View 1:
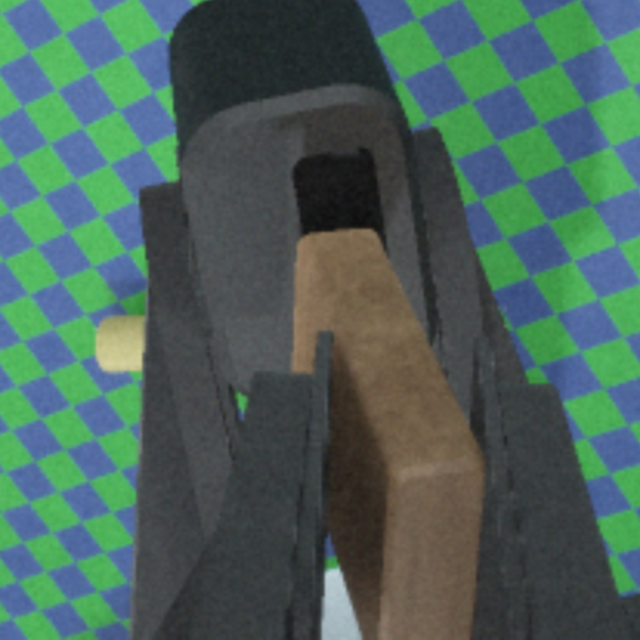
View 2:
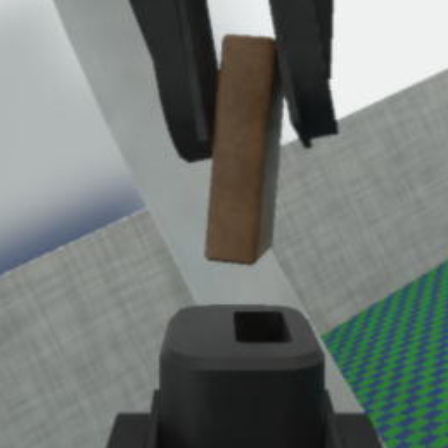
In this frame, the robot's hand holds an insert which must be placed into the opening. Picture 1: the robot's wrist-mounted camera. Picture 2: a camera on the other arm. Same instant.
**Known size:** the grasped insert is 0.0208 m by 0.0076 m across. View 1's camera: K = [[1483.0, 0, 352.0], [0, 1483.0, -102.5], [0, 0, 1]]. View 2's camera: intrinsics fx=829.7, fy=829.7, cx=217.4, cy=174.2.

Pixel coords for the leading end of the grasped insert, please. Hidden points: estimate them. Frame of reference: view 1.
[332, 324]
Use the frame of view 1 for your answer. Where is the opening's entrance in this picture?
[345, 243]
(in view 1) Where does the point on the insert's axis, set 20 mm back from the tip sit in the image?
[390, 473]
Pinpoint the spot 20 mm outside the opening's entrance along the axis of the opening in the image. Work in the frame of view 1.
[382, 372]
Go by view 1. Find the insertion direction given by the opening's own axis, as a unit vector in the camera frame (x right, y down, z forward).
[-0.17, -0.35, 0.92]
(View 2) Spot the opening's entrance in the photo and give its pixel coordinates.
[260, 325]
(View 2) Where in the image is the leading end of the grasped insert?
[240, 254]
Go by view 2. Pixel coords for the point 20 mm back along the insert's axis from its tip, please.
[251, 122]
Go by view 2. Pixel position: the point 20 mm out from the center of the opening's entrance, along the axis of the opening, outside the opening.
[261, 195]
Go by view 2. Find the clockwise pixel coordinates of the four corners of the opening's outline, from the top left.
[232, 310], [281, 310], [293, 343], [235, 343]
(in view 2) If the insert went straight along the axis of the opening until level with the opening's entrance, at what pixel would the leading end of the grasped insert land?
[240, 326]
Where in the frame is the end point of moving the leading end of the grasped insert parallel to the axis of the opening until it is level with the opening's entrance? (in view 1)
[315, 256]
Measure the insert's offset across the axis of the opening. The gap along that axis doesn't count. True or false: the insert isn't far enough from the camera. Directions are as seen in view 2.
True
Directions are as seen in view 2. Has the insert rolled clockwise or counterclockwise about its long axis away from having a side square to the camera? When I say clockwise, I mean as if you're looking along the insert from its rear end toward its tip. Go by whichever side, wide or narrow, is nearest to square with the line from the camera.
clockwise
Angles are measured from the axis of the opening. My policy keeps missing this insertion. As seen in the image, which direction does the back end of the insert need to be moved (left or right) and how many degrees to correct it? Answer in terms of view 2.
Left, 5 degrees
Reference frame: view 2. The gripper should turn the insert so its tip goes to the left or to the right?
So the tip goes to the right.
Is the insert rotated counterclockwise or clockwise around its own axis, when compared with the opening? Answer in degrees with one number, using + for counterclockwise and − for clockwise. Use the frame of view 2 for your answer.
-10
